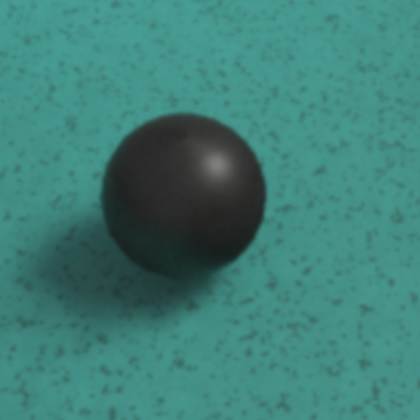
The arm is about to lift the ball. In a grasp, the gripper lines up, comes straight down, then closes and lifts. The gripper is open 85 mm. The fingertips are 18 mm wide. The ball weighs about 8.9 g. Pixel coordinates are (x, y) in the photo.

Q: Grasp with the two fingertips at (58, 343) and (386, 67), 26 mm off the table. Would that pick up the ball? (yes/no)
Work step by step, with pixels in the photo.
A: Way in: clear.
The fingers overlap it by 3 mm from their tips.
They meet a corner or a slope.
That's too steep for friction to hold.
Answer: no
